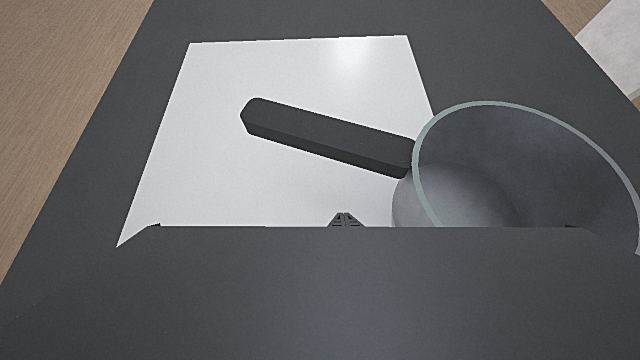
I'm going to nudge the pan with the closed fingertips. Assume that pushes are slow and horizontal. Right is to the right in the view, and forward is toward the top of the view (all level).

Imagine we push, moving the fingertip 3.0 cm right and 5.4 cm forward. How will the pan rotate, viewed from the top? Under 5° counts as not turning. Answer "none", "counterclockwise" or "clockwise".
clockwise
